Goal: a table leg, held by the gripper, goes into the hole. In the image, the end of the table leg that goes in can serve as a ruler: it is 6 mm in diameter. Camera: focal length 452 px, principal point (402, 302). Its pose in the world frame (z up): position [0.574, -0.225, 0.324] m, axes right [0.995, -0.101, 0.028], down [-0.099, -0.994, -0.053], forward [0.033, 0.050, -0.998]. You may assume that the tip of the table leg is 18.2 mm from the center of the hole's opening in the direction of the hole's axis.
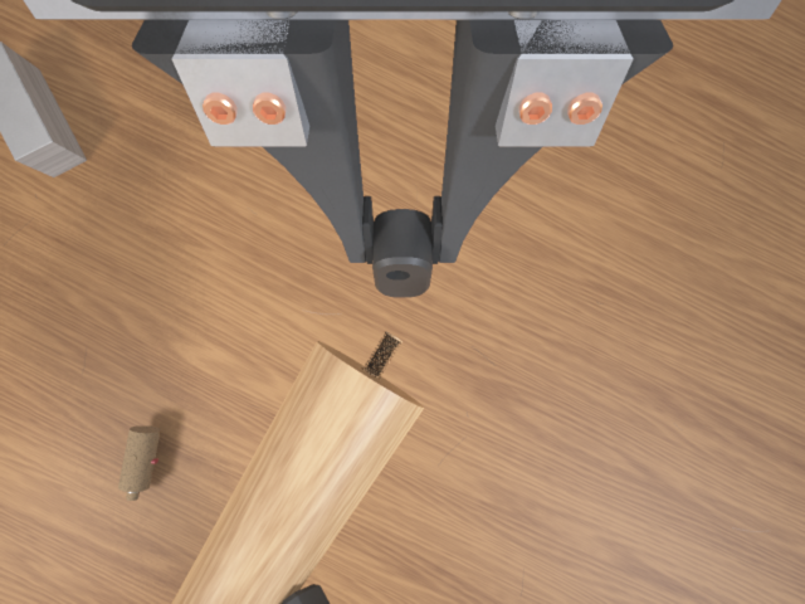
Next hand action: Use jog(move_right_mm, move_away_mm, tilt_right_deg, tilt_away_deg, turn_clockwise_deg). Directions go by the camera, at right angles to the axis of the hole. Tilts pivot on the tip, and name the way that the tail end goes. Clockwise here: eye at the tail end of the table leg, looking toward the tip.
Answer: jog(1.0, 1.9, 31, -13, 0)
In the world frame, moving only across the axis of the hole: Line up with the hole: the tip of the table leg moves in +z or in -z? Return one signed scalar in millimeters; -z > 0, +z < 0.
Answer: 2
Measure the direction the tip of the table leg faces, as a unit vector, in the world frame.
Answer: [0.61, 0.79, -0.05]
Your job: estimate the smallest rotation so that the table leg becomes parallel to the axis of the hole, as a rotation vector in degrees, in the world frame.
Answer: [-11, 10, 30]
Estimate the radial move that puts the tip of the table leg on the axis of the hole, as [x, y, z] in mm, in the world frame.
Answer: [1.0, -0.7, -1.8]
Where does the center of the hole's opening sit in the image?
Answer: (398, 275)
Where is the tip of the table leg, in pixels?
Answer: (394, 336)
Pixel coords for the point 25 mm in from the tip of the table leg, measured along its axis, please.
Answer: (343, 418)
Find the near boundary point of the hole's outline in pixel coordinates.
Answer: (398, 270)
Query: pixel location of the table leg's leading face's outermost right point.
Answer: (403, 341)
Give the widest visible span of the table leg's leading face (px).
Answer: 22
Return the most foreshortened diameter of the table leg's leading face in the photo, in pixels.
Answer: 1
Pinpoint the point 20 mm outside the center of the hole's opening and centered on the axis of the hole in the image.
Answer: (397, 344)
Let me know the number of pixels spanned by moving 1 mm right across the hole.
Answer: 3.5
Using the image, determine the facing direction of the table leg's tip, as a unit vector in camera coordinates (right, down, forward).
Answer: [0.52, -0.84, 0.11]
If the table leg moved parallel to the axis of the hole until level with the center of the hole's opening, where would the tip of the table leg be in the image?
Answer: (394, 272)
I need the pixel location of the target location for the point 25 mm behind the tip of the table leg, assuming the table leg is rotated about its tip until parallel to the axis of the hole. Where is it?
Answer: (393, 434)
